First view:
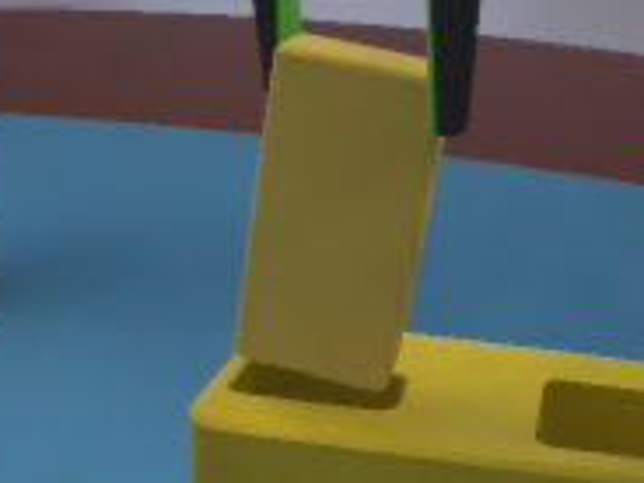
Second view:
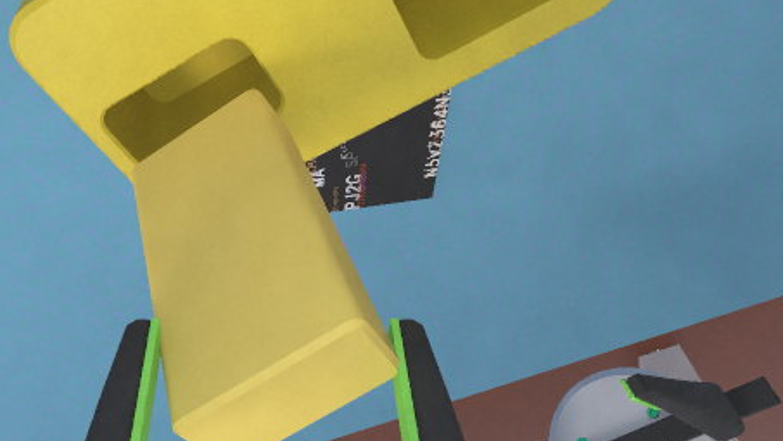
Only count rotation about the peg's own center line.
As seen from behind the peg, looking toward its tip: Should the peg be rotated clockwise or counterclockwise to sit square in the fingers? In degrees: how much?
clockwise, 31°
